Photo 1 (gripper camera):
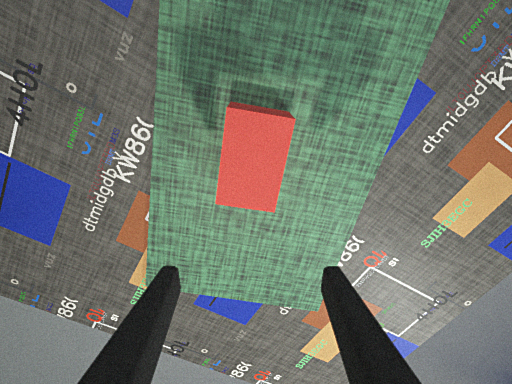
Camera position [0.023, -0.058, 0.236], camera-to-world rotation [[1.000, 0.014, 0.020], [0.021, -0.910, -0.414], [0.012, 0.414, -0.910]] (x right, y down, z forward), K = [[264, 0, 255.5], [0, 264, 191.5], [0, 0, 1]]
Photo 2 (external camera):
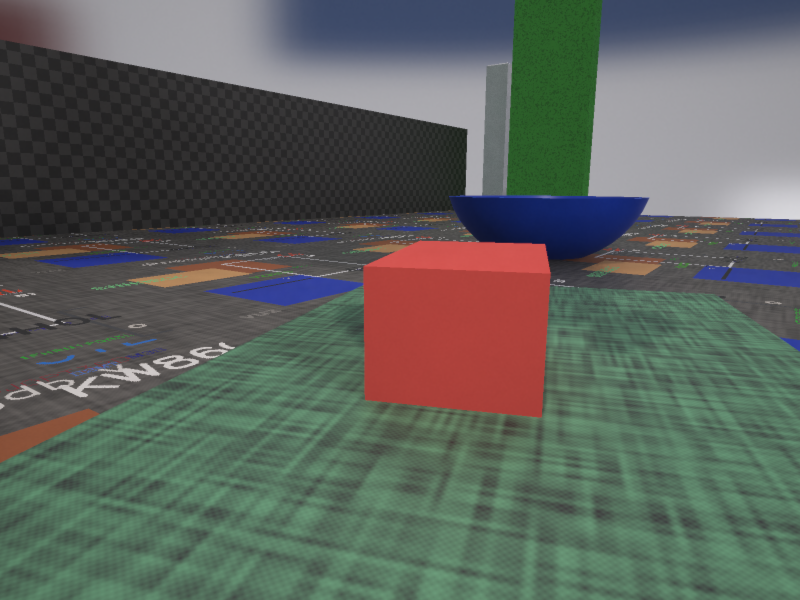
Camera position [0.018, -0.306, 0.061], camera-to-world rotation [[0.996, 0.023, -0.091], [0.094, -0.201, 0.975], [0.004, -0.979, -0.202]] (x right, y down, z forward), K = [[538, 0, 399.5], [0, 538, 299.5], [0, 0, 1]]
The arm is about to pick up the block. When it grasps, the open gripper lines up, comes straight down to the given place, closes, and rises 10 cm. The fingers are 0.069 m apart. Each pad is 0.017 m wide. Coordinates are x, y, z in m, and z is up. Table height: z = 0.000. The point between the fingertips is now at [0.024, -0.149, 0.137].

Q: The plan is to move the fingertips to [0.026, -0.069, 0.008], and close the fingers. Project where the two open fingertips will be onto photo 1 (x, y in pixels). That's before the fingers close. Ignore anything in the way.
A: [212, 86] and [298, 87]

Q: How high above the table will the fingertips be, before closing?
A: 0.008 m

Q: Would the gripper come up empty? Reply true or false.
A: true

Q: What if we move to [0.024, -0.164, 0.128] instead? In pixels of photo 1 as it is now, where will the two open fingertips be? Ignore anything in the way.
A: [186, 288] and [314, 288]

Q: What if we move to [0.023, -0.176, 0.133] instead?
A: [184, 311] and [312, 311]

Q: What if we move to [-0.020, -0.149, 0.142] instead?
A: [81, 285] and [230, 285]
